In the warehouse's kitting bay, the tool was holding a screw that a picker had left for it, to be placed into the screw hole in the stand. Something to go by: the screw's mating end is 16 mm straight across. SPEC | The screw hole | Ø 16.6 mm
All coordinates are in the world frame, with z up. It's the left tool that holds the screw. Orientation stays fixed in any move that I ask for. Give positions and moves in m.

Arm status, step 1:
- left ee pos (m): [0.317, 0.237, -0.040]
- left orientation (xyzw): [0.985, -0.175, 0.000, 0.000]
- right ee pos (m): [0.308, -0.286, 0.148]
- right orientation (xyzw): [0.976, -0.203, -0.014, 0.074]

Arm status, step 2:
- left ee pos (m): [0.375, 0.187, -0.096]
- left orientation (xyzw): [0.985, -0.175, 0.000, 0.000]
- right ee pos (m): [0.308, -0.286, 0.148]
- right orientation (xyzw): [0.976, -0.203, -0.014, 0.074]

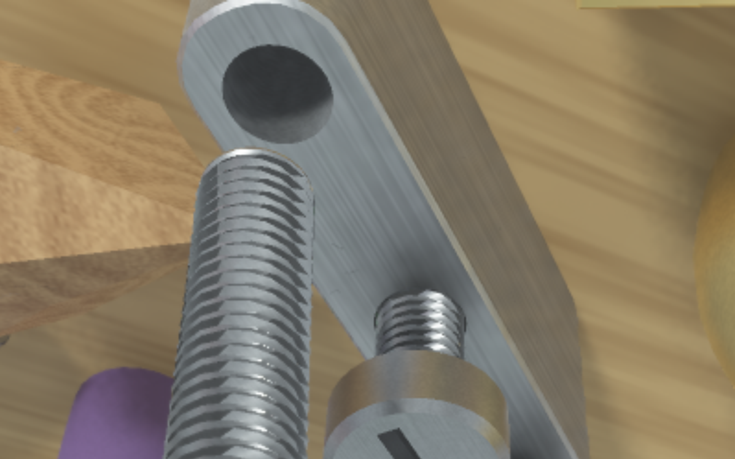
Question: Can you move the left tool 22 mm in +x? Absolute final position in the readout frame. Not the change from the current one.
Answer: [0.397, 0.187, -0.096]
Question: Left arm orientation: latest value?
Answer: [0.985, -0.175, 0.000, 0.000]
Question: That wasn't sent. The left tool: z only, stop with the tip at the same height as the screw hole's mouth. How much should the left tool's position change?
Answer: [0.000, 0.000, -0.028]
